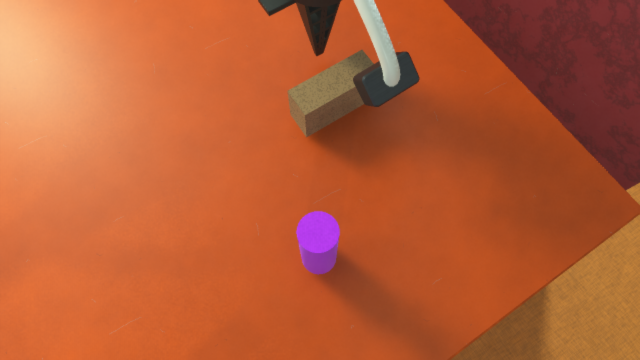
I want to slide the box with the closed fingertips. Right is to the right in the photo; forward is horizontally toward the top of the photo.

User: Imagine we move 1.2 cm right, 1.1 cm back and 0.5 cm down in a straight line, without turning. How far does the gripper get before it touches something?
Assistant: All the way
